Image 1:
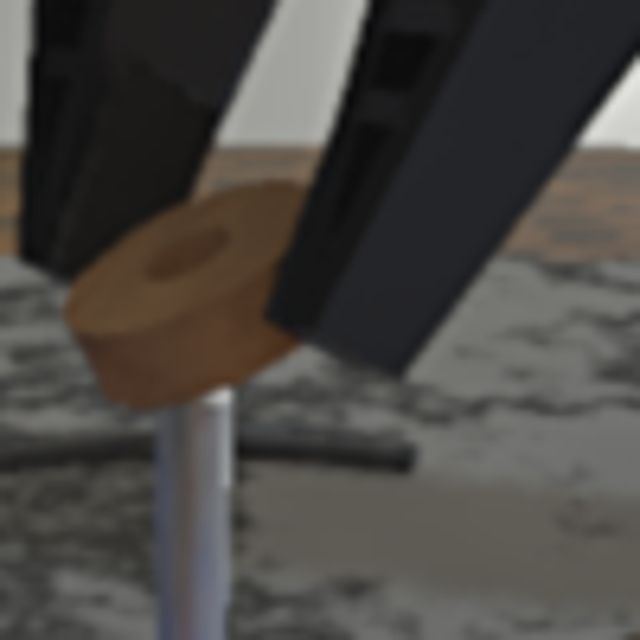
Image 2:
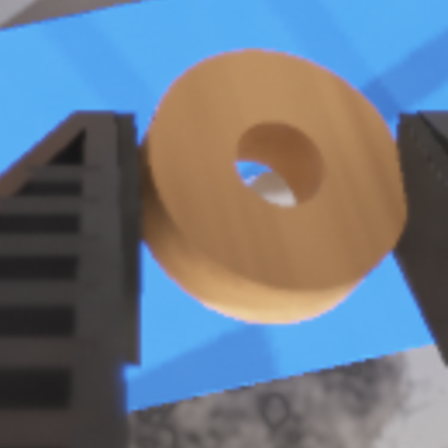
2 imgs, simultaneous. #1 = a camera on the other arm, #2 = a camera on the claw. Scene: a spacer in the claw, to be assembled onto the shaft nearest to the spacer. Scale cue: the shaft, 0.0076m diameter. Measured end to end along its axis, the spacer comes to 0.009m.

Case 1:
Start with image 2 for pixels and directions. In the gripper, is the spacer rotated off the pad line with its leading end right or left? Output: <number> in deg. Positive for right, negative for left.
-12

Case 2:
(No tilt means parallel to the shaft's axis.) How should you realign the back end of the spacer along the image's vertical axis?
Tilt it down

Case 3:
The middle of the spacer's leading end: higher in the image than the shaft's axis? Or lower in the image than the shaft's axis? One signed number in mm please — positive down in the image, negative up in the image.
+0.1

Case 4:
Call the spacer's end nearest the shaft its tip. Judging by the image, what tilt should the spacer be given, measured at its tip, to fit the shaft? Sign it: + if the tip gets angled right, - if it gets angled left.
12°

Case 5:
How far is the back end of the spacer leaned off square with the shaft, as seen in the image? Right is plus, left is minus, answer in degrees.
12°

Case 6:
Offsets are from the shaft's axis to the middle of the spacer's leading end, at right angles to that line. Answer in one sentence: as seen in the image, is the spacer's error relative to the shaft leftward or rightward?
Its error is leftward.

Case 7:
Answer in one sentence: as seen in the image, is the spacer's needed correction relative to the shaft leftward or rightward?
Its needed correction is rightward.
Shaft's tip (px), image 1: (194, 394)
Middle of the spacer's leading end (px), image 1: (223, 330)
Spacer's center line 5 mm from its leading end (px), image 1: (203, 289)
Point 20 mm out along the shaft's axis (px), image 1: (198, 203)
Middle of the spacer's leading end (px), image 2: (253, 201)
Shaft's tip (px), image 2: (277, 202)
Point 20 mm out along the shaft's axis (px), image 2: (308, 197)
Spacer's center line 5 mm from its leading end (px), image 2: (268, 180)
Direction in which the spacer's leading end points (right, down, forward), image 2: [-0.20, 0.56, 0.81]
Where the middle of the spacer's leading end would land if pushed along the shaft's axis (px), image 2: (245, 203)
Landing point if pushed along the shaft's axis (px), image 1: (222, 401)

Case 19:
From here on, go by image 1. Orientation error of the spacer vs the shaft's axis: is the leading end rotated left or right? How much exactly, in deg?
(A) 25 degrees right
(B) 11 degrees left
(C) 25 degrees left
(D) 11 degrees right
A

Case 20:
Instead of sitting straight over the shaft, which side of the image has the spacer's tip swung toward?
Right
